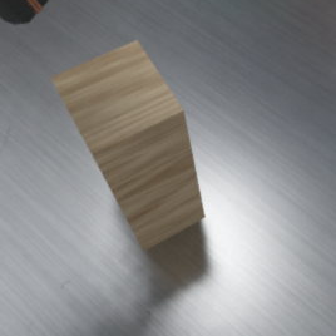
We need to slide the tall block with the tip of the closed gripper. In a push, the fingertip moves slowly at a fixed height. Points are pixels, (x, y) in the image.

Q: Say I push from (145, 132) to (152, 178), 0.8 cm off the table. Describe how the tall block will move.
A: It slides along with almost no turn.
